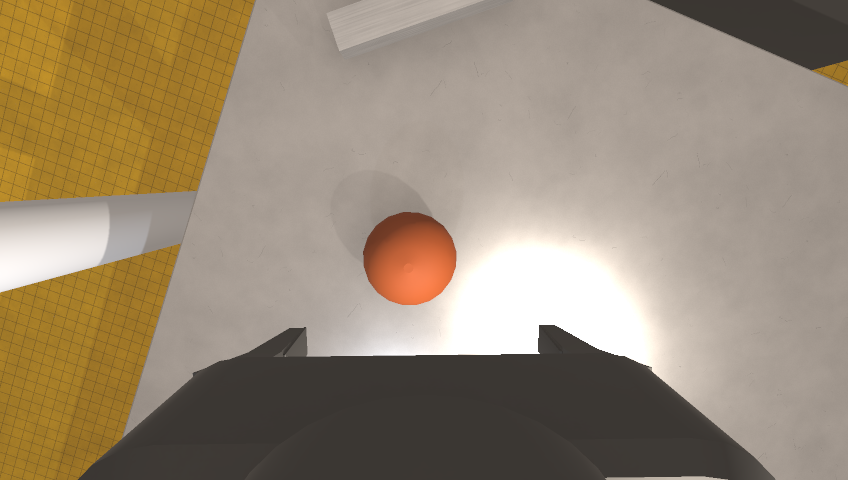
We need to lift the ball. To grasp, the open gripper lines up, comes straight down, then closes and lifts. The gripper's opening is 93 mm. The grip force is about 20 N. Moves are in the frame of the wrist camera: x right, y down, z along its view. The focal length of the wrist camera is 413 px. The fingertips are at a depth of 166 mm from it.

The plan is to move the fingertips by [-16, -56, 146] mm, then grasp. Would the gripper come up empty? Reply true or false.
true

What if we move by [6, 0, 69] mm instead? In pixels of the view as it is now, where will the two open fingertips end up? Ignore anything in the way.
[351, 310] and [514, 309]

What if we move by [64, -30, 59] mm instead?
[455, 258] and [626, 257]
